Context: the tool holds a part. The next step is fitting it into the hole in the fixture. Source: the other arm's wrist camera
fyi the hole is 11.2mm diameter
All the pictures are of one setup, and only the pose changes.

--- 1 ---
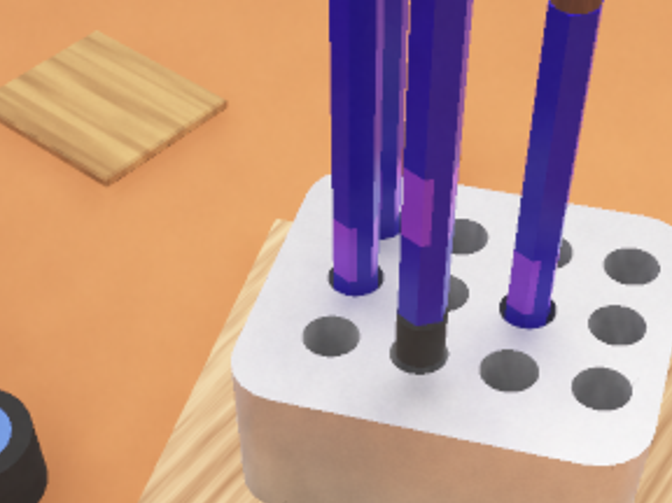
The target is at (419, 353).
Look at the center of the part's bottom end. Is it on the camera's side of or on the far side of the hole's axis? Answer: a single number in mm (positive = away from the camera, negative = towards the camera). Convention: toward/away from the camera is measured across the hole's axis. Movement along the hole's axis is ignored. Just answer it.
-4.7
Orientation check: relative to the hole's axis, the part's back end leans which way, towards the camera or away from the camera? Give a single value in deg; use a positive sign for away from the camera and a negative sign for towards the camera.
0.0
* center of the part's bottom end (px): (419, 353)
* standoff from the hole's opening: 4.4 mm

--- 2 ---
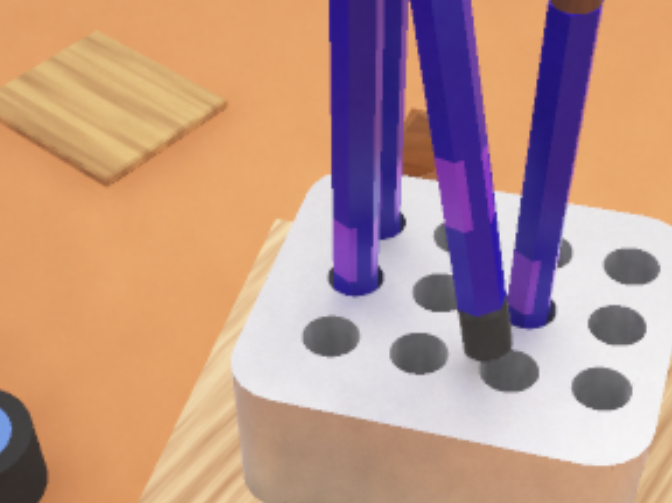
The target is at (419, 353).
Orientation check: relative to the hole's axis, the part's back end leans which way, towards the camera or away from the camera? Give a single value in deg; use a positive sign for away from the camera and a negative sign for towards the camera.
+6.8
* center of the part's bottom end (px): (488, 350)
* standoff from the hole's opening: 1.0 mm

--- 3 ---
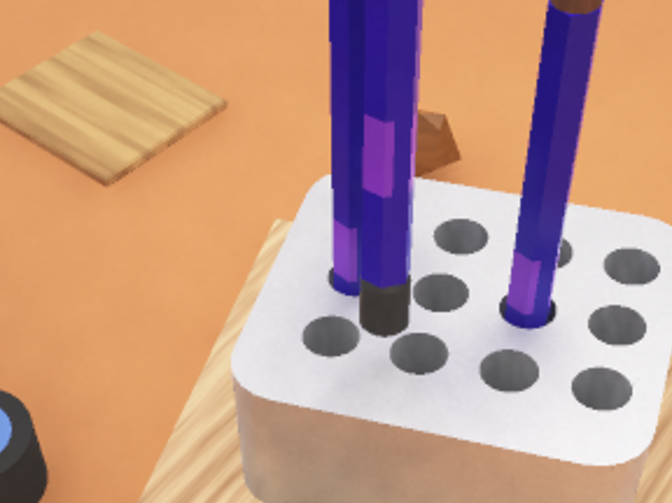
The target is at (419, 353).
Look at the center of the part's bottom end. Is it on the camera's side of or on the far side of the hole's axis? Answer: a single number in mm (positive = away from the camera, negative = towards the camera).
+0.2
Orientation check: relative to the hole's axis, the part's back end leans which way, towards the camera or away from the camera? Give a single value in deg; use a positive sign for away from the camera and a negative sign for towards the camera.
+8.9
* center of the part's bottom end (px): (384, 326)
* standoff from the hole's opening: 6.4 mm

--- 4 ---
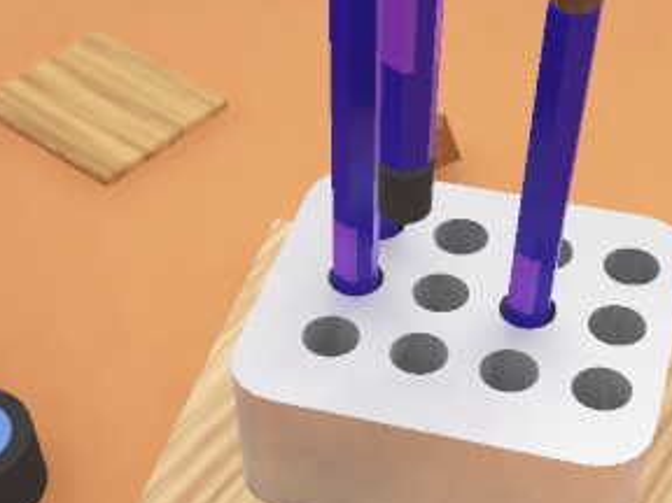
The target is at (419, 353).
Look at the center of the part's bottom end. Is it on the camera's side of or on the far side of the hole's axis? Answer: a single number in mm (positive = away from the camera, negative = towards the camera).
+2.6
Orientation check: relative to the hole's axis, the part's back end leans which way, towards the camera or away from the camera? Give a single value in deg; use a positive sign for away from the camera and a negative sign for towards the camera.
0.0
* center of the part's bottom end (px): (404, 211)
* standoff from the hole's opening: 30.0 mm

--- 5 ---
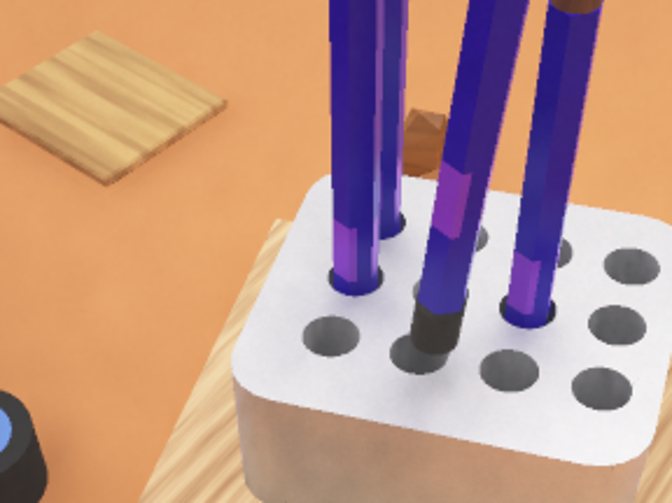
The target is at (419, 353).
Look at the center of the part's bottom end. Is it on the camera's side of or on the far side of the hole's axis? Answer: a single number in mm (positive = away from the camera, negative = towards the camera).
-0.4
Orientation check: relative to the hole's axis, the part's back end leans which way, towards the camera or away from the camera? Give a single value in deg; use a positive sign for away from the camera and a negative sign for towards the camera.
-1.7
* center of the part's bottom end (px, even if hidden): (433, 340)
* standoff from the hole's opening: 3.7 mm

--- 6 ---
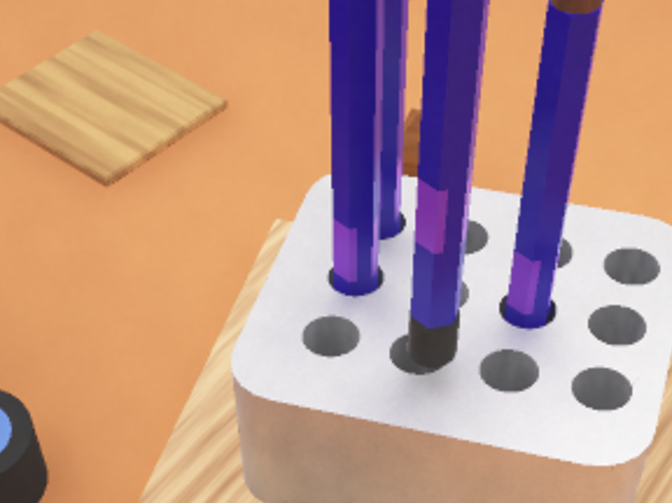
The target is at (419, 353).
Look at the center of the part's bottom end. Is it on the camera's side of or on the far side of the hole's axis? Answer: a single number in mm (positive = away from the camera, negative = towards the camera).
-1.8
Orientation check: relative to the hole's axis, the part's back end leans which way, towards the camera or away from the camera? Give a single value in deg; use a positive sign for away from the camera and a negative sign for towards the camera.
-2.6
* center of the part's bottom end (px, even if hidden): (431, 353)
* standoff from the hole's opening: 1.9 mm

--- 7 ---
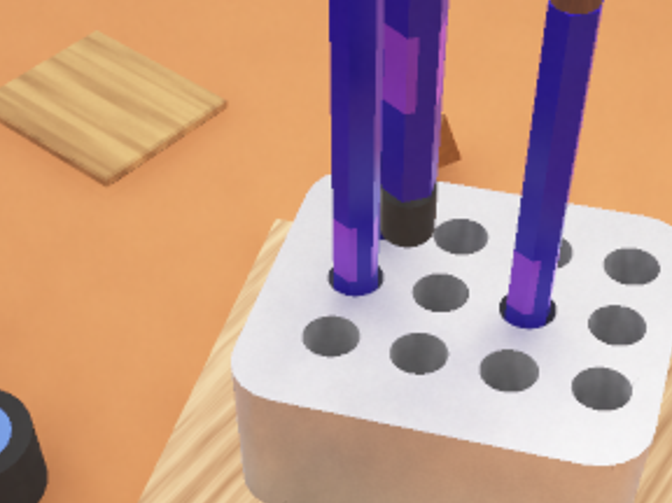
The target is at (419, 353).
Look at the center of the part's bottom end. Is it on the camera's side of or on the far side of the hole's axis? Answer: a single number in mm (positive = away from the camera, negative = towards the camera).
-2.8
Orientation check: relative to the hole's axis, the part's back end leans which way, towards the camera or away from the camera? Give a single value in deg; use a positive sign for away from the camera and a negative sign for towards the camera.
-7.6
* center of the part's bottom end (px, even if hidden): (407, 231)
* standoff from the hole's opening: 30.2 mm

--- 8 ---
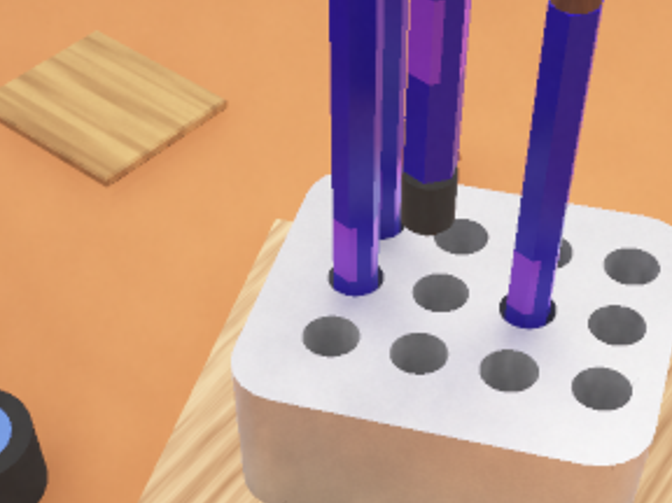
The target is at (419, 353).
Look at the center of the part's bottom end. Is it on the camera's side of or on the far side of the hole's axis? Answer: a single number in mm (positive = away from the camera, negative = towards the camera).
0.0
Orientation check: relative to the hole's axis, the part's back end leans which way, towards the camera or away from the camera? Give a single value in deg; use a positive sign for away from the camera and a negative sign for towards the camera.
0.0
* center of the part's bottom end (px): (427, 221)
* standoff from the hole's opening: 29.9 mm
